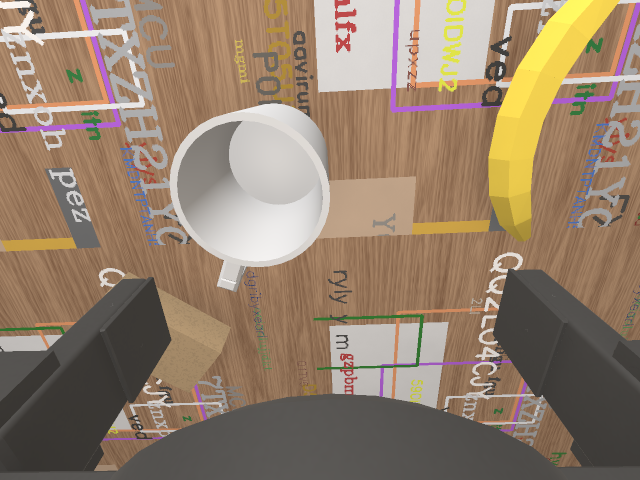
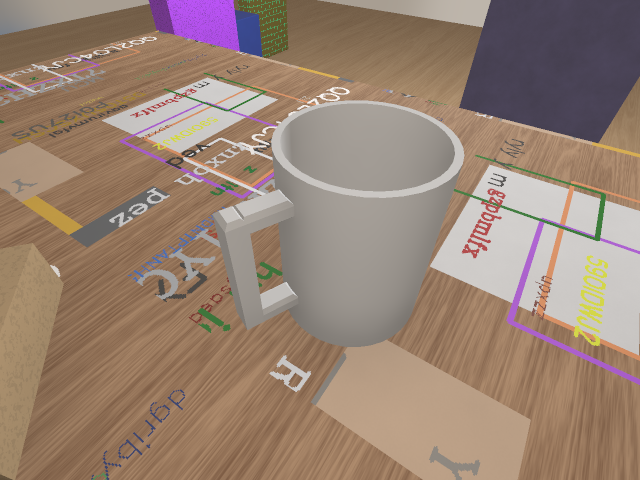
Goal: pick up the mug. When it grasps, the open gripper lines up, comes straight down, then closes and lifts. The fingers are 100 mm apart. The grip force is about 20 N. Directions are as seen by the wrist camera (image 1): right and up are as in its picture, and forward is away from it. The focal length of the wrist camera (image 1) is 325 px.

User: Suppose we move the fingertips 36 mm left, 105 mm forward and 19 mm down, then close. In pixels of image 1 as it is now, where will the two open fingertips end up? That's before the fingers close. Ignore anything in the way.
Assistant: (186, 303) and (346, 299)

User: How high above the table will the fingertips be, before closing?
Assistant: 81 mm

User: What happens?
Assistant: A finger catches its edge, and pushes it aside.
